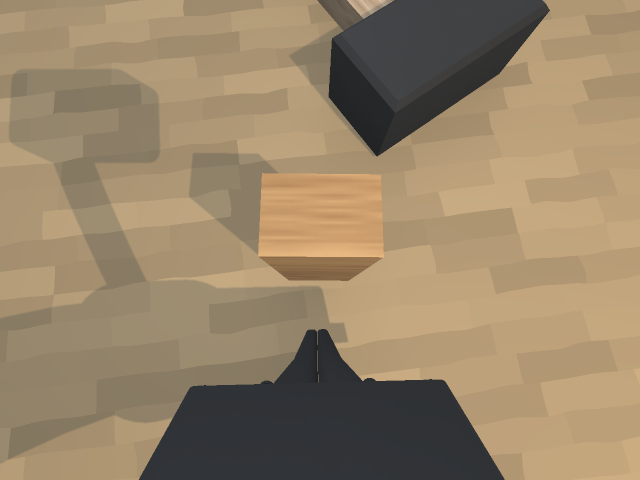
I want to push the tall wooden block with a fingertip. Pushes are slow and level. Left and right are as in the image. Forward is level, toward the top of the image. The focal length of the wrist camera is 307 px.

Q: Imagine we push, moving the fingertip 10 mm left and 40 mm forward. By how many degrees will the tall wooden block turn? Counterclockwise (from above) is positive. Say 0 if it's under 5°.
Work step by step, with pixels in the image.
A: The push goes from (317, 341) to (299, 263).
In the image, it goes mostly up.
The center of mass is at (319, 244). Projected to the push's height, it's at (319, 256).
The push's line passes left of the center of mass.
Pushing up, left of the center of mass, turns it clockwise.
Answer: -32

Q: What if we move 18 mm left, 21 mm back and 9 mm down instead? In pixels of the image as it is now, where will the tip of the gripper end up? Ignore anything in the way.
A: (282, 382)
